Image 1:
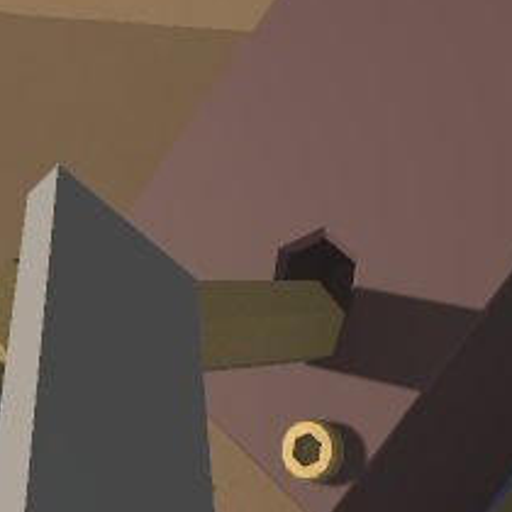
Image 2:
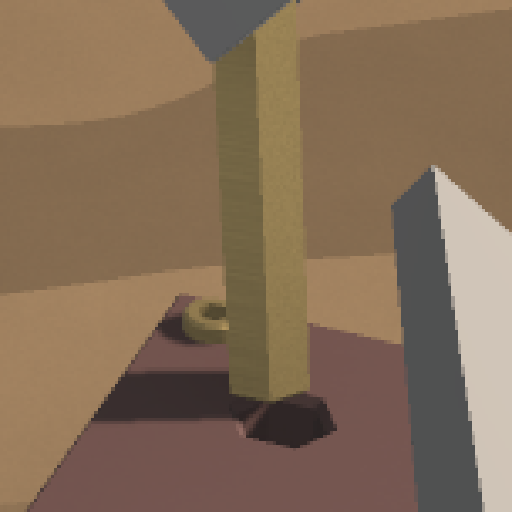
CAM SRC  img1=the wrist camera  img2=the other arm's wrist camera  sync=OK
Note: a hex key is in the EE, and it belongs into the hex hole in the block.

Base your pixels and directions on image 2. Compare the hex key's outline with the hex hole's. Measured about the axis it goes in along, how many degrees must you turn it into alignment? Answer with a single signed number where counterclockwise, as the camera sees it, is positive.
+11 degrees

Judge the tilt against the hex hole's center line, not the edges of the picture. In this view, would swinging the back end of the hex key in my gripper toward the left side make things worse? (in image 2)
Yes

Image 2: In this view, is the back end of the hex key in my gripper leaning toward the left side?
Yes

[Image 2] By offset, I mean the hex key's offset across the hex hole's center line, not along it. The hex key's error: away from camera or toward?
Away from the camera.

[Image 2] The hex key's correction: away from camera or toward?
Toward the camera.

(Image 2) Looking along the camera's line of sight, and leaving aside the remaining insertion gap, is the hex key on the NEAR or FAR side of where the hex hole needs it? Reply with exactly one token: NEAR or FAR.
FAR

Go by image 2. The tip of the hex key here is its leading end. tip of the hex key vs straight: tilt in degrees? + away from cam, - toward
-6°

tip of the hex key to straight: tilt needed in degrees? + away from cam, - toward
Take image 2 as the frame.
+6°

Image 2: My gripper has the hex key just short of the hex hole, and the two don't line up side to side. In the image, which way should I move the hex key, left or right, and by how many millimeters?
Right, 1.6 mm
